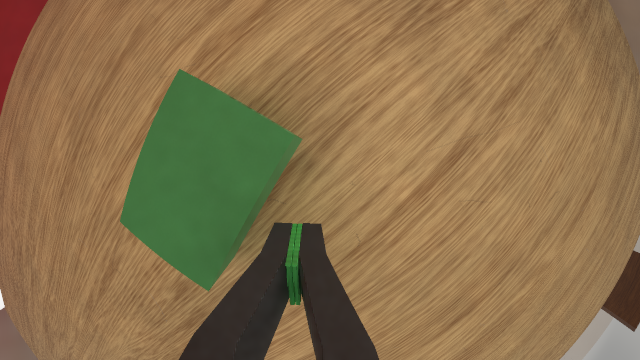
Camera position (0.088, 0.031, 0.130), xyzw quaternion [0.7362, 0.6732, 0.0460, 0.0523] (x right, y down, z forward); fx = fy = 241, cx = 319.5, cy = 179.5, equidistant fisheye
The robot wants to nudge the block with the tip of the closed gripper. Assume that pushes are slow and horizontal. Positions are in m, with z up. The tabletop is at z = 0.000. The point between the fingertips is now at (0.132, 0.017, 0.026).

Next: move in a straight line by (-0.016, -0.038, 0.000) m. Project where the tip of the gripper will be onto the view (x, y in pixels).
(217, 215)

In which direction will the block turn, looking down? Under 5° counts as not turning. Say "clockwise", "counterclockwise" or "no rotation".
clockwise
